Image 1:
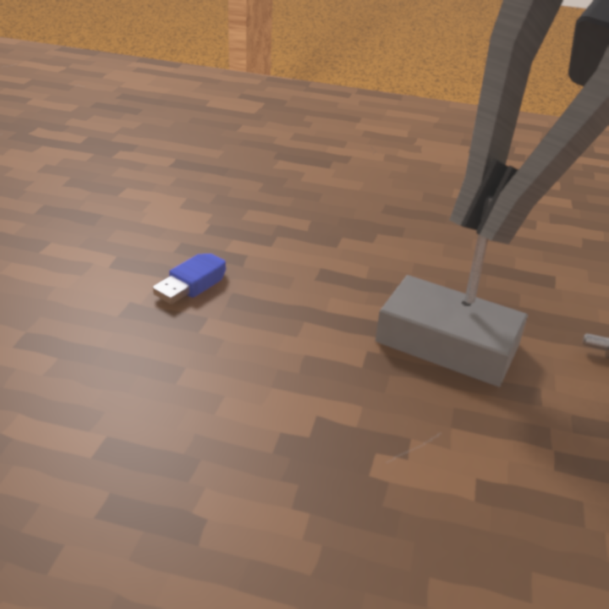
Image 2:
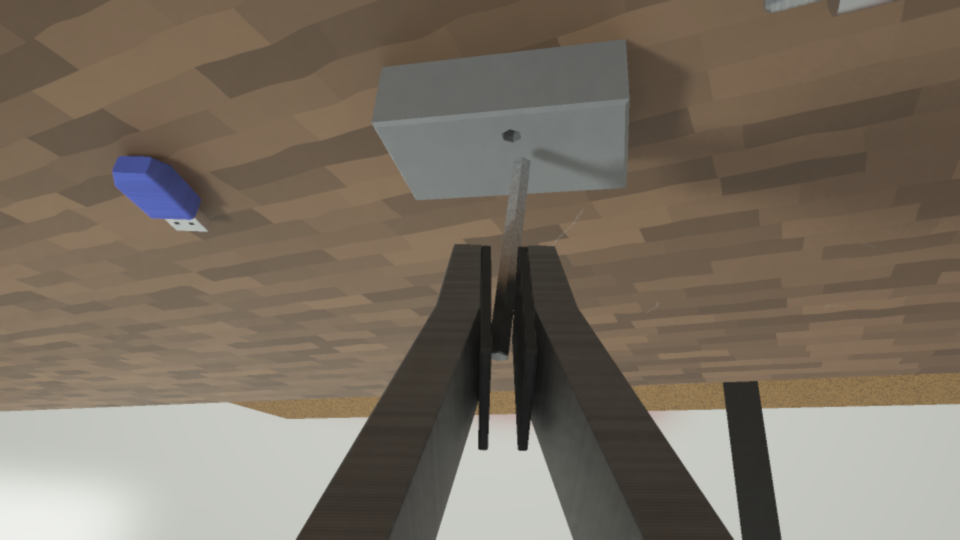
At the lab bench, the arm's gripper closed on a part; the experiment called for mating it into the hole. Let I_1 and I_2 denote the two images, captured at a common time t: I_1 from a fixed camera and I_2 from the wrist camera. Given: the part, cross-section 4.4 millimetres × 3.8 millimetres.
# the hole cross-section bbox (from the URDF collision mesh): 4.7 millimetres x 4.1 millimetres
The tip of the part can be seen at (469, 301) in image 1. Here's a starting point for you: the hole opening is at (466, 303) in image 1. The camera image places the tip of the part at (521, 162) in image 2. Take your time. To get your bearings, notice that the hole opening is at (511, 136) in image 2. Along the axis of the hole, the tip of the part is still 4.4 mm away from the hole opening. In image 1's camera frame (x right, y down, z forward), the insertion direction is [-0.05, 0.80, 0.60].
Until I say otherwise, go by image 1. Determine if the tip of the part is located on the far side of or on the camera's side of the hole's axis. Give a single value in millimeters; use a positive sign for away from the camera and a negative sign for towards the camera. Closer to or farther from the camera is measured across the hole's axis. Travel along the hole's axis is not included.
-4

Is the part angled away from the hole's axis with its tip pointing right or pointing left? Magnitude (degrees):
right, 1°

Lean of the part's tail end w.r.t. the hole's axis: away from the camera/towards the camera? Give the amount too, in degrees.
away, 7°
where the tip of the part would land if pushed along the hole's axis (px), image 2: (522, 146)
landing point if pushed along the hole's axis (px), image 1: (467, 309)
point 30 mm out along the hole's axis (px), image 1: (479, 245)
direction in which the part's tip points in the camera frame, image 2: [0.13, -0.84, 0.53]
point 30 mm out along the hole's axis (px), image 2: (504, 254)
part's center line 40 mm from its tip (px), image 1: (487, 215)

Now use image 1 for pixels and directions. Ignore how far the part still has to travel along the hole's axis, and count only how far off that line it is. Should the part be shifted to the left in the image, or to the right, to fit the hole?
It should be shifted to the left.

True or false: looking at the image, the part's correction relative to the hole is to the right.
False
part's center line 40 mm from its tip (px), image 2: (502, 319)
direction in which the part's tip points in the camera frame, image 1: [-0.07, 0.87, 0.49]

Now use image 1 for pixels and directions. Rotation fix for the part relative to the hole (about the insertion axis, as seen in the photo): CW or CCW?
CCW
